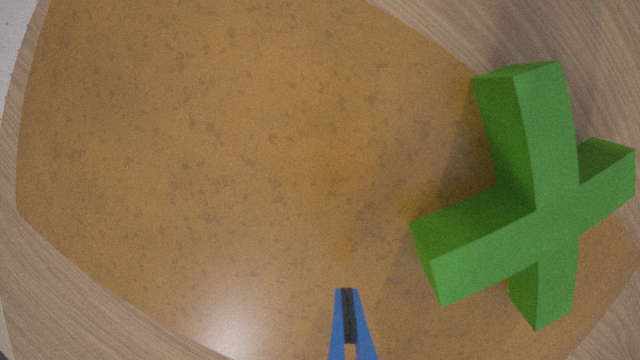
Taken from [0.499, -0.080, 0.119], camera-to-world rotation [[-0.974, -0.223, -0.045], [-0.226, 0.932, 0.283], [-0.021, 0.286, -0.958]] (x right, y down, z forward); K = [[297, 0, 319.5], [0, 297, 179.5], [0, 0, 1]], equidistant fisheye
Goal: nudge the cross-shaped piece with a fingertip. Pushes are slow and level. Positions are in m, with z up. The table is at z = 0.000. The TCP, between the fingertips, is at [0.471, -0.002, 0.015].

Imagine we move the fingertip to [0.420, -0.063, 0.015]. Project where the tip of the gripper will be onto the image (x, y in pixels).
[500, 189]

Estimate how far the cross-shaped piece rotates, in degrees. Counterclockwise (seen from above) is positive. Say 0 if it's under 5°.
-20
